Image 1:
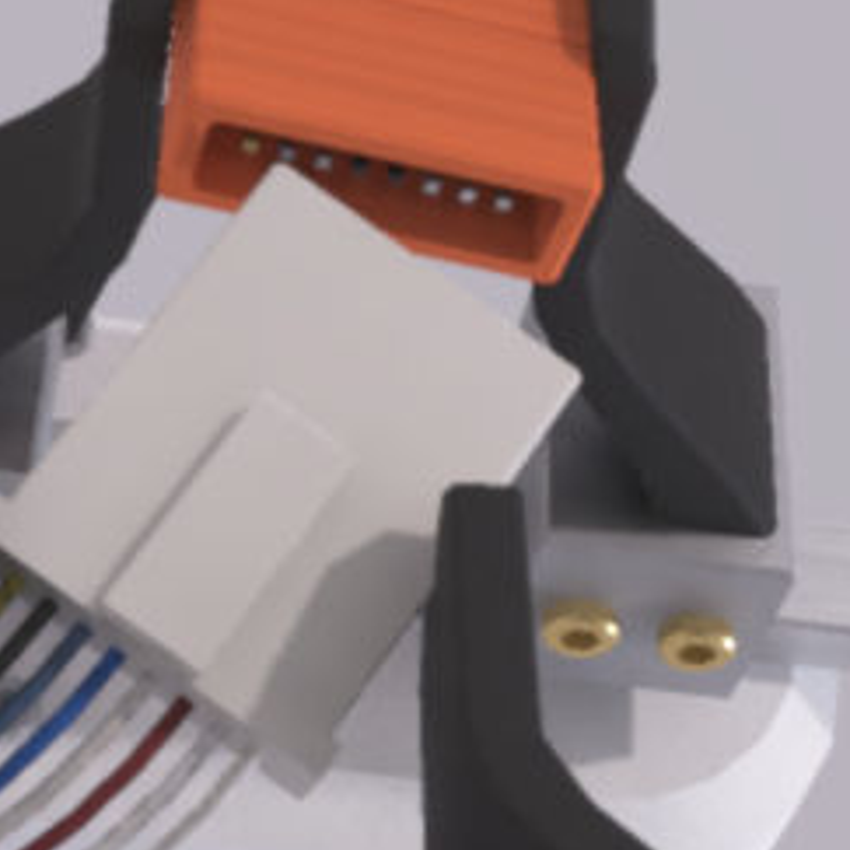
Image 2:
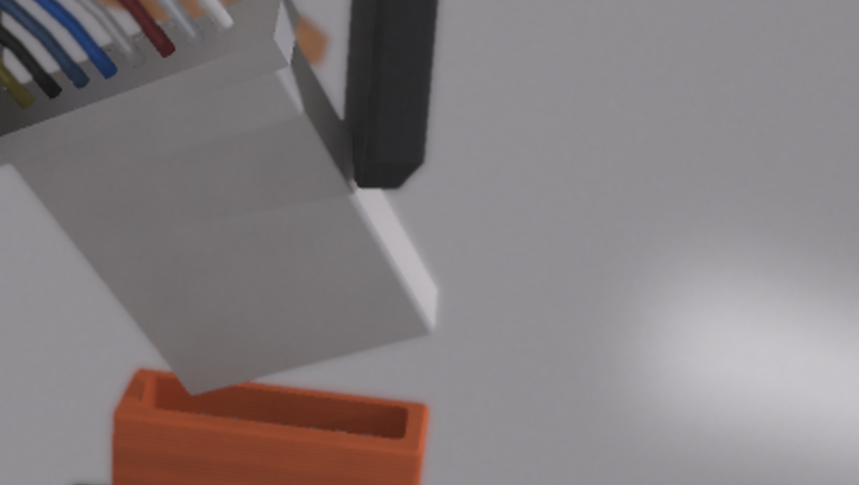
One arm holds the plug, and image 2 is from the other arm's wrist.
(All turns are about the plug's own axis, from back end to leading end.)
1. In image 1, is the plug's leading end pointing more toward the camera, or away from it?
away

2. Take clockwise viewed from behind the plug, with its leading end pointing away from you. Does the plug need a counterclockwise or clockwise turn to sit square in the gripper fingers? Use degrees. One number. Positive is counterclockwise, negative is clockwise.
9

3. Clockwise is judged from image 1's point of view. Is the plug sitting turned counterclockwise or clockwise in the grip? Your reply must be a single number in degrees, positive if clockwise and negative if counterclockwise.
9

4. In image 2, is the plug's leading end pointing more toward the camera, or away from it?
away
